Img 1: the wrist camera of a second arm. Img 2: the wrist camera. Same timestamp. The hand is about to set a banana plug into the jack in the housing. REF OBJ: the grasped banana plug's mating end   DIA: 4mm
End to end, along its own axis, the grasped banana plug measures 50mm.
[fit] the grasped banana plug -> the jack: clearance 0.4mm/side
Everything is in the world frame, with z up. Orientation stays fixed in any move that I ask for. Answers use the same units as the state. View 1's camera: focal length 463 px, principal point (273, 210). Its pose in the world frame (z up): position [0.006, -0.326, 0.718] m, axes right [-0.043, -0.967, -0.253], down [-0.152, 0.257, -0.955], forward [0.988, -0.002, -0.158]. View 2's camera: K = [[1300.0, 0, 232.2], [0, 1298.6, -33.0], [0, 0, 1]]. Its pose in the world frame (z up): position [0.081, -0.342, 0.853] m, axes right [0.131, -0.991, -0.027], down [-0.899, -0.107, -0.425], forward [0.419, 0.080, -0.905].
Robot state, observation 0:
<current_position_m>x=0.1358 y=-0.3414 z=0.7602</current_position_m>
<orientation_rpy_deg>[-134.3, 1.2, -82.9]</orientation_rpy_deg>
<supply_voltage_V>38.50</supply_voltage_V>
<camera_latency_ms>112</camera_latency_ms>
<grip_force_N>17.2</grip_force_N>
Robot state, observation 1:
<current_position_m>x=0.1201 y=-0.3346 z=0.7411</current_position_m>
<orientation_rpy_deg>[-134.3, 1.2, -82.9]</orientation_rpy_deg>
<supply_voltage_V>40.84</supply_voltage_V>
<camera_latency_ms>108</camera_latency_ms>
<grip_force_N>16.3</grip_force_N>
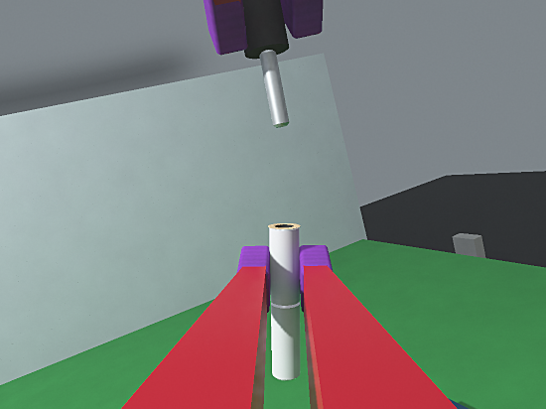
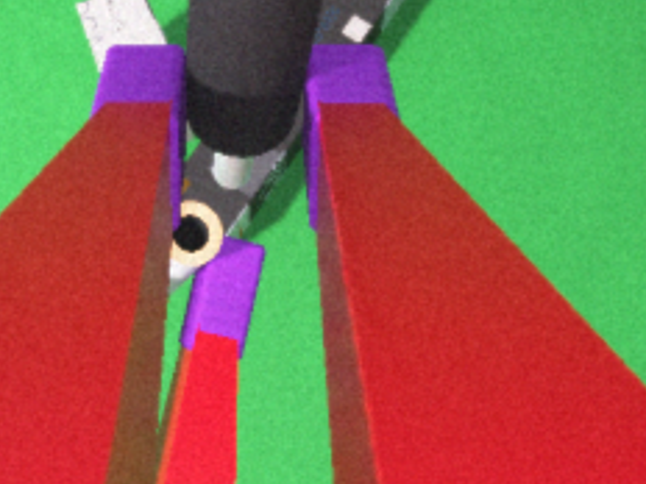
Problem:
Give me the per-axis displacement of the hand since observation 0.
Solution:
x=-0.0157 y=0.0068 z=-0.0191
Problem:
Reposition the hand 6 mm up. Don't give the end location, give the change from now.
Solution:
x=0.0000 y=0.0000 z=0.0060
